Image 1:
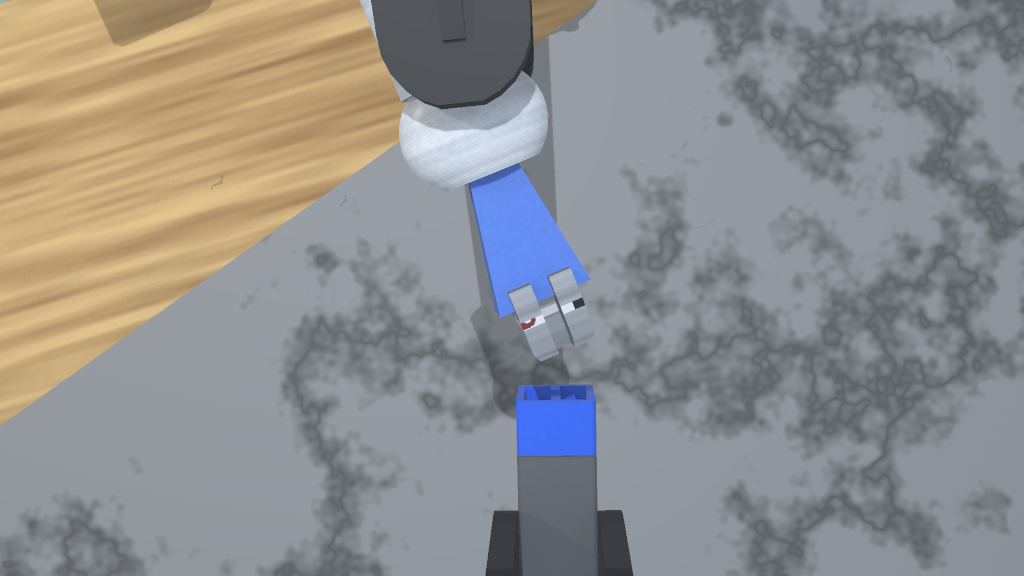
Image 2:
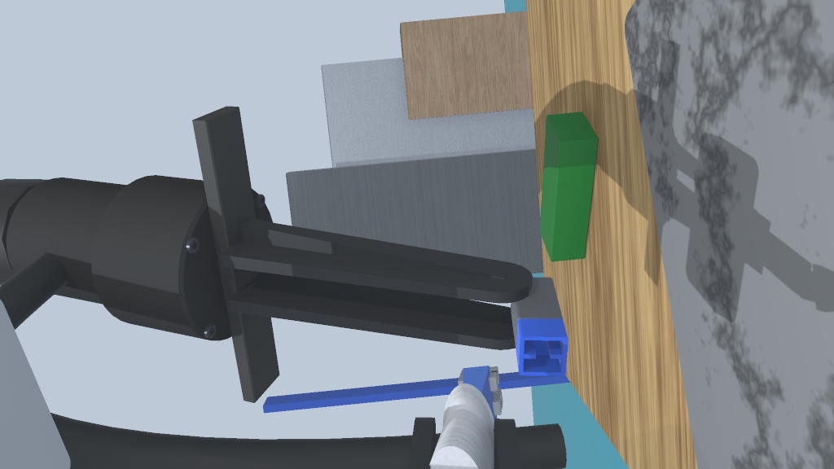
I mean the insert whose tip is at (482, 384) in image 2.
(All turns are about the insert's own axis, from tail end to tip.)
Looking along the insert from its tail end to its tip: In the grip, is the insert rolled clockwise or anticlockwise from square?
anticlockwise
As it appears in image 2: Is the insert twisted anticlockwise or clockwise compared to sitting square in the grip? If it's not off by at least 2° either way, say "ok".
anticlockwise
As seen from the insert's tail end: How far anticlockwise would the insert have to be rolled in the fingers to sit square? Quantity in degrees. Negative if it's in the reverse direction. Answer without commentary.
-8
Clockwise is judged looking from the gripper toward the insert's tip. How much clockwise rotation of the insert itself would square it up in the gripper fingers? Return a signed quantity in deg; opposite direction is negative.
8
